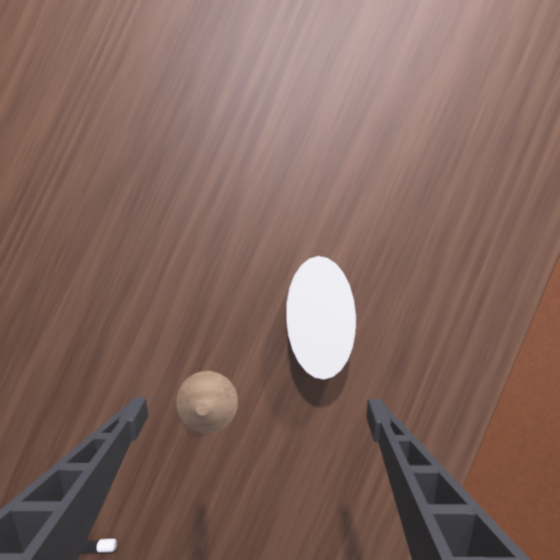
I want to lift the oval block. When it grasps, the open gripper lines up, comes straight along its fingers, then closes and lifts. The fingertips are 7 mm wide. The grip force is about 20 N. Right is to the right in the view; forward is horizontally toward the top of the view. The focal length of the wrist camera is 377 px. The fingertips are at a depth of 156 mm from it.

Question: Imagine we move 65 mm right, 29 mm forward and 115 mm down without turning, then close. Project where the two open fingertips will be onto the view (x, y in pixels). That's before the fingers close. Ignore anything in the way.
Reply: (294, 318) and (420, 318)

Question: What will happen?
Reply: A finger hits the oval block on the way in.

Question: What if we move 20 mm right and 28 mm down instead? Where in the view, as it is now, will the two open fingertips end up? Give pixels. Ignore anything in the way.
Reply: (208, 388) and (394, 389)

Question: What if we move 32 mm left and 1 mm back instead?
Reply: (71, 410) and (290, 411)

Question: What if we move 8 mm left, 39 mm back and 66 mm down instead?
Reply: (173, 440) and (327, 441)

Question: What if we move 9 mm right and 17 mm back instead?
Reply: (169, 449) and (389, 450)

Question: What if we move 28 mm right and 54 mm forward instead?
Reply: (215, 276) and (432, 277)

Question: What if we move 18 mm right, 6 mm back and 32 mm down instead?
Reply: (206, 399) and (388, 400)

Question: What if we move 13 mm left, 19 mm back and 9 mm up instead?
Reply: (105, 462) and (339, 464)

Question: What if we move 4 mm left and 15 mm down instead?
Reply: (149, 396) and (349, 398)
